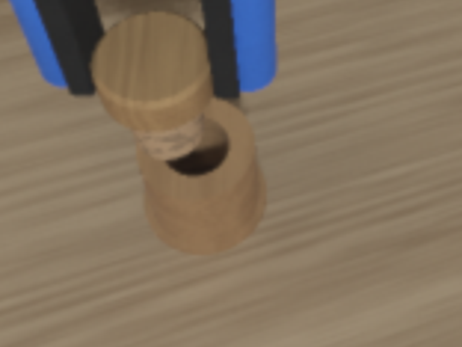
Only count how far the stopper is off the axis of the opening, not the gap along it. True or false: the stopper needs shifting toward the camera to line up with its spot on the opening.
False

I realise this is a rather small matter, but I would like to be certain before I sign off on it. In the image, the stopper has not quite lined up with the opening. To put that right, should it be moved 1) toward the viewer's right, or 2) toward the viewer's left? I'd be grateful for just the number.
1
